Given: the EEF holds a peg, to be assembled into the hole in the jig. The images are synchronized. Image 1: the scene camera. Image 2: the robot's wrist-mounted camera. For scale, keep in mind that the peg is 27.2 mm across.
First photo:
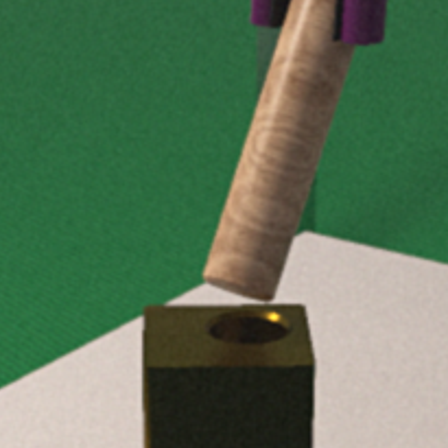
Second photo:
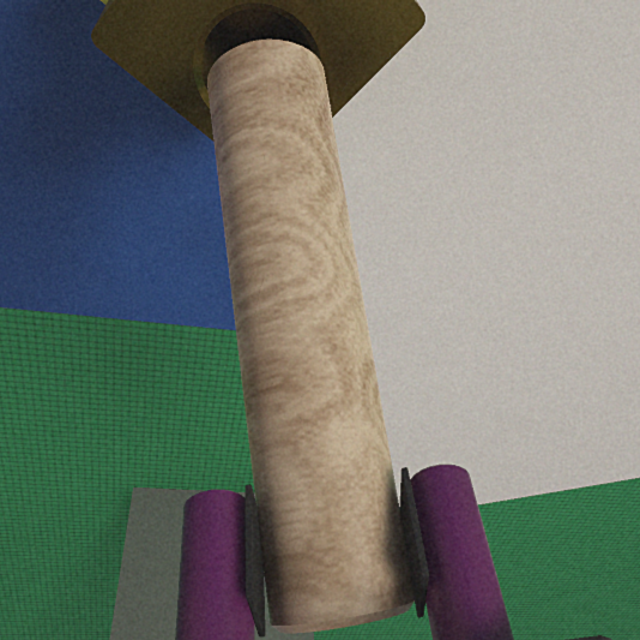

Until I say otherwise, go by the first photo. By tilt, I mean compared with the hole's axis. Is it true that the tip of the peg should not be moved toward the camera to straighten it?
Yes

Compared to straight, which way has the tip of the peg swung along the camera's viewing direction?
Toward the camera

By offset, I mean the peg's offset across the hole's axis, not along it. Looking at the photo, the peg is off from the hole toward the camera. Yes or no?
Yes

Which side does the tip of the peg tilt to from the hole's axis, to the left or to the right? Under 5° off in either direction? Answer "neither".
left

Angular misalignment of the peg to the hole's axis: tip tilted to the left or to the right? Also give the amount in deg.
17.5° left
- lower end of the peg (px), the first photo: (237, 291)
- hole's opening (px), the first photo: (248, 327)
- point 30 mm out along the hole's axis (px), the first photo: (249, 249)
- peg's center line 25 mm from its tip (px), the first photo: (258, 225)
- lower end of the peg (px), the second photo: (265, 76)
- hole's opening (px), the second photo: (258, 71)
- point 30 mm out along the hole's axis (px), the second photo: (259, 122)
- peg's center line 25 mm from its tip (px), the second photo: (279, 171)
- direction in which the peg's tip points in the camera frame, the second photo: [-0.16, -0.95, 0.28]
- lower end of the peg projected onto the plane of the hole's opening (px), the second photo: (264, 54)
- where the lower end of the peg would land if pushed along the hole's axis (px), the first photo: (237, 329)
